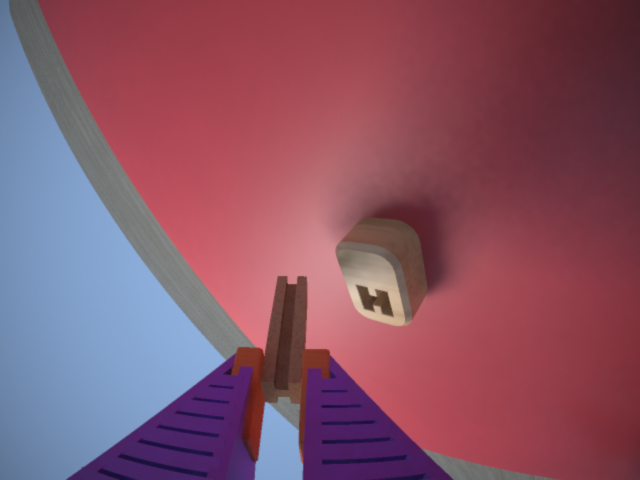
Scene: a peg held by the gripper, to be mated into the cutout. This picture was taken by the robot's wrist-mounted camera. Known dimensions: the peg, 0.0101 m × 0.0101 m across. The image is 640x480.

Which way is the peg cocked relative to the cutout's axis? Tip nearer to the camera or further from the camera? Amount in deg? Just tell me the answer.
29 degrees further
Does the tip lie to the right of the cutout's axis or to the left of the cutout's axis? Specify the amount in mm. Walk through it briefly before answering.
Tip at [293, 287], cutout at [374, 301]
Gap along the axis ≈ 4.2 mm
Pushed straight in, it lands at [300, 280]
Its miss has a component of 71.1 px to the left
Scale that way ≈ 3.03 px/mm
Offset = 71.1 / 3.03 = 23.5 mm
Final answer: 23.5 mm left
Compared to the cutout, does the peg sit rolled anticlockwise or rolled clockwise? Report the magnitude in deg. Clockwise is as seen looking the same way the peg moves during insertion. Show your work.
Across its tip, its midline runs from [278, 287] to [307, 287]
Matched to the cutout, that would run from [279, 290] to [306, 284]
So it's rolled about 18° clockwise
Final answer: 18 degrees clockwise
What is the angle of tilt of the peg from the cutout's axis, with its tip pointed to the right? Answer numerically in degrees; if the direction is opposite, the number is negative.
-25
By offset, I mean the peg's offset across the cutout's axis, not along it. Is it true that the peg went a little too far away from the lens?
Yes
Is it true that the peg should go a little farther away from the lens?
No
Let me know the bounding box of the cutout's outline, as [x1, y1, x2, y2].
[357, 285, 392, 315]
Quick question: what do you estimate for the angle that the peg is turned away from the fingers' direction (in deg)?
0
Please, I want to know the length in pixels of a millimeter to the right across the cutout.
3.2
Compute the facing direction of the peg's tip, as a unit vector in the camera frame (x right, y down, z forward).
[0.00, -0.51, 0.86]
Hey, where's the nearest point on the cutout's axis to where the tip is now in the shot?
[368, 310]
